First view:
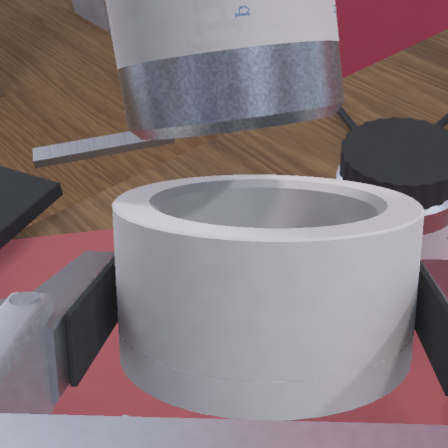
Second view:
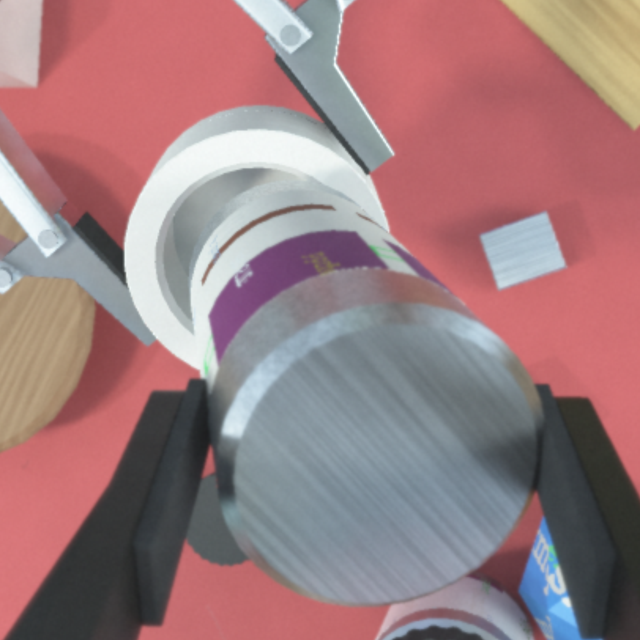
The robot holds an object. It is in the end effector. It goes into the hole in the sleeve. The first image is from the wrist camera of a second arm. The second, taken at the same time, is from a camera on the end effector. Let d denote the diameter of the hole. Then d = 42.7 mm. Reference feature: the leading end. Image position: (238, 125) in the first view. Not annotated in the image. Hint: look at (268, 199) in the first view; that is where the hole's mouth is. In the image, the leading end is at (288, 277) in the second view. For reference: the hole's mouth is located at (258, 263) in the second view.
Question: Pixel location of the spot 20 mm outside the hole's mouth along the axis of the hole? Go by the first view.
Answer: (270, 94)
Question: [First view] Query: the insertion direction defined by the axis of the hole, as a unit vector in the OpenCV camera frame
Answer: [-0.02, 0.96, 0.28]
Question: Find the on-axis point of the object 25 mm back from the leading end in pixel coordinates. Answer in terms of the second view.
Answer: (308, 314)
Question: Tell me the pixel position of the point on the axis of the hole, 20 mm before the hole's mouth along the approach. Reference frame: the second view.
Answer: (256, 295)
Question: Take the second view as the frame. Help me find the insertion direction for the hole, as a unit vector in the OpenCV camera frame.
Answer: [-0.02, -0.37, 0.93]
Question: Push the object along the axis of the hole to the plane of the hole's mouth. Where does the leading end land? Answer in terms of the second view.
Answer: (288, 256)
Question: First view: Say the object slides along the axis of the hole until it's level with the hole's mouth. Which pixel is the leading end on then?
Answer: (238, 196)
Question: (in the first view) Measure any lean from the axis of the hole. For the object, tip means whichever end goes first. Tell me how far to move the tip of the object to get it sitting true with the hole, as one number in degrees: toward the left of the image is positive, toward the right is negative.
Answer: 8°
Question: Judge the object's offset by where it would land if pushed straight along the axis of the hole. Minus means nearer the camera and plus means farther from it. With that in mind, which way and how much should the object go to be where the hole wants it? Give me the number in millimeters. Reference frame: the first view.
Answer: -3 mm
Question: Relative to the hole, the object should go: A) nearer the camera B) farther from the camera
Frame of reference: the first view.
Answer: A
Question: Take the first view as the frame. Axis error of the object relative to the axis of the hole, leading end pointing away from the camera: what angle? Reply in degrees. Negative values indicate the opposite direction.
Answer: -2
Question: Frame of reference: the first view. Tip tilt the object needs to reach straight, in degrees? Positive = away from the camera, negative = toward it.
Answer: +2°
